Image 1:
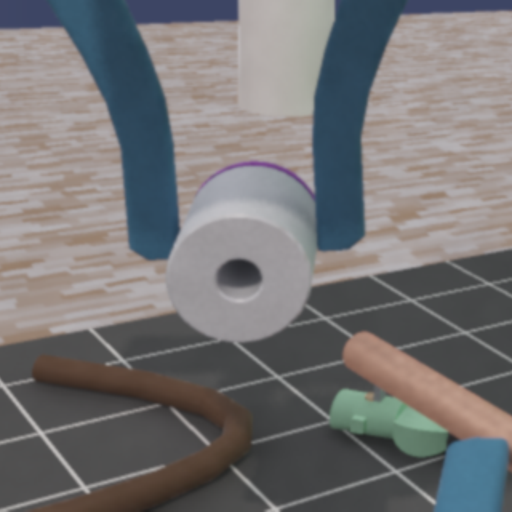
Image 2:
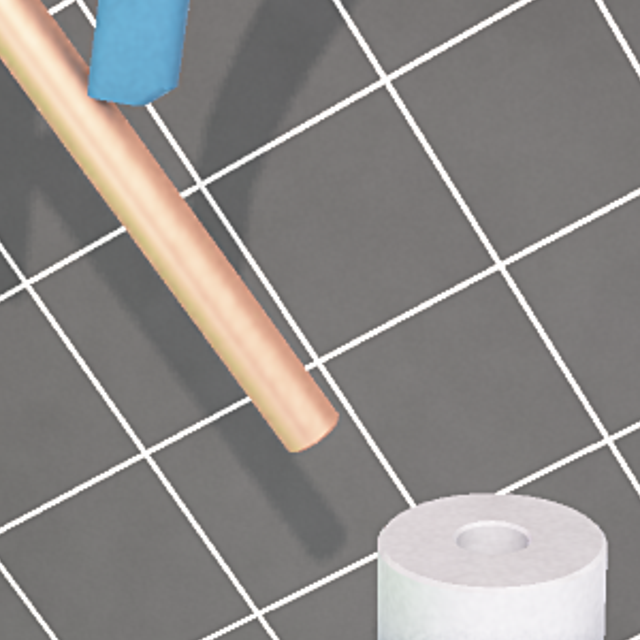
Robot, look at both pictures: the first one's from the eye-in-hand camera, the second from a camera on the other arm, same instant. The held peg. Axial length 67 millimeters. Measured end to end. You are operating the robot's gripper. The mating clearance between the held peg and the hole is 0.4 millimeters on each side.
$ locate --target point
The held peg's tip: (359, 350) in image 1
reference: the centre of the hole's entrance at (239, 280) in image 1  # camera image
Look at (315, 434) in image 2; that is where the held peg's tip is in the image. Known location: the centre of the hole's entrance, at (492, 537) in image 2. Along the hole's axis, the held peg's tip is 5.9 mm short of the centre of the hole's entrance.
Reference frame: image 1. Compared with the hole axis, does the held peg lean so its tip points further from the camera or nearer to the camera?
further
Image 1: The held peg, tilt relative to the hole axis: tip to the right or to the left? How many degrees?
32° left
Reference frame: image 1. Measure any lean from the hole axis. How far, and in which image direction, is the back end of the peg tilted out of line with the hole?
32° to the right
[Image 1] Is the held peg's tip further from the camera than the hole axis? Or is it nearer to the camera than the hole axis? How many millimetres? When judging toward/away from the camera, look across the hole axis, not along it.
6 mm further
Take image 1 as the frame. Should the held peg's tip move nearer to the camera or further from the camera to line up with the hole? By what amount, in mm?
6 mm nearer
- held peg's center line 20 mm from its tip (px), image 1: (437, 398)
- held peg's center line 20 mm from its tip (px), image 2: (193, 267)
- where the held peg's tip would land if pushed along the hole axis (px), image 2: (315, 492)
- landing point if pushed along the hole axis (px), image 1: (360, 331)
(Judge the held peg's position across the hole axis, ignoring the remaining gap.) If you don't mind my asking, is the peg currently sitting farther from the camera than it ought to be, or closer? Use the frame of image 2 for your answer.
farther
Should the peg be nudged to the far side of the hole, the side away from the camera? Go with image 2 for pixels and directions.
No
